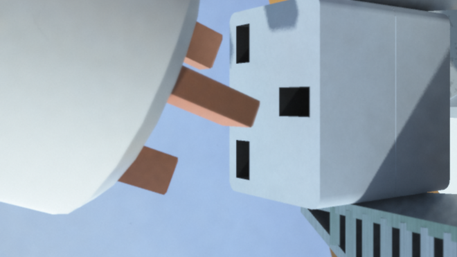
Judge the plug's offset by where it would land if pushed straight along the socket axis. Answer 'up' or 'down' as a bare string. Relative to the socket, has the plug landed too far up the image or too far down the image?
down
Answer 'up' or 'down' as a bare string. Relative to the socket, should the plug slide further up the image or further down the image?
up
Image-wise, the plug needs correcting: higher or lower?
Higher
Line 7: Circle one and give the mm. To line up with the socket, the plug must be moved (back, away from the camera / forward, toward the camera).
Back, away from the camera, 5 mm
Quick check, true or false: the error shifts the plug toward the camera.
True
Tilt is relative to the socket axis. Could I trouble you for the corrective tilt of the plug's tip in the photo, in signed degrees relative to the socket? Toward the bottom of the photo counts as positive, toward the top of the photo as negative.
-21.5°
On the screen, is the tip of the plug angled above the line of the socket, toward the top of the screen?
No
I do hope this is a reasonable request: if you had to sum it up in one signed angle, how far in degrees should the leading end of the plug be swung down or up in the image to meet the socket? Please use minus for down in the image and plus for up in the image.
+21.5°
